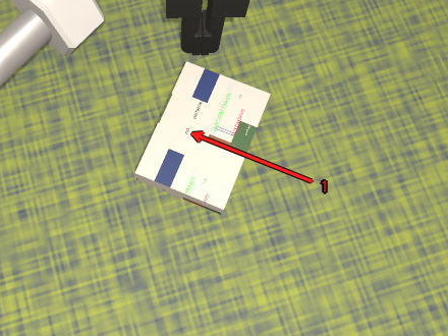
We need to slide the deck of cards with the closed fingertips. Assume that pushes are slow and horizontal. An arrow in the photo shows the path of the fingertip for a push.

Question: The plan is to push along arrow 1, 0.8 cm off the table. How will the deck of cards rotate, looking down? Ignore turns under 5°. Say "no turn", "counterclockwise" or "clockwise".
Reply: no turn
